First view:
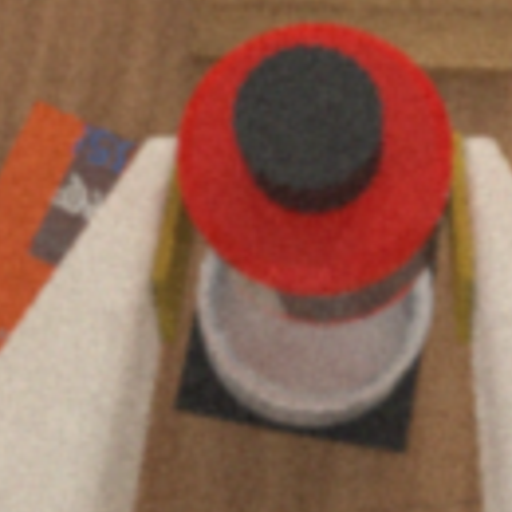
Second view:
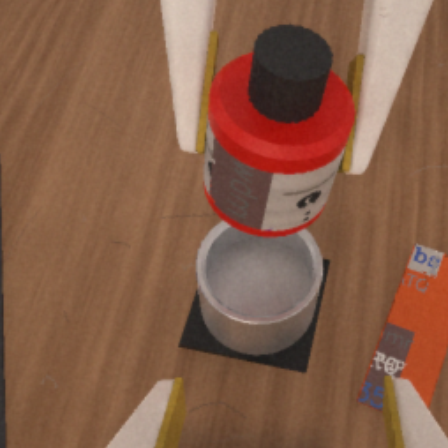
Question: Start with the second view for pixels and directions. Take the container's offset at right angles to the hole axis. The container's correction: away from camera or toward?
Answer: Away from the camera.

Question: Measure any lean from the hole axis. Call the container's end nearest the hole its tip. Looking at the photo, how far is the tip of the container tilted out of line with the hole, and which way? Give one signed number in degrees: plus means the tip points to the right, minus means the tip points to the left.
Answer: -5°

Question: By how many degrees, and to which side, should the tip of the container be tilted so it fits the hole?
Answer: 5° to the right

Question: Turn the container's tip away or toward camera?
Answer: away
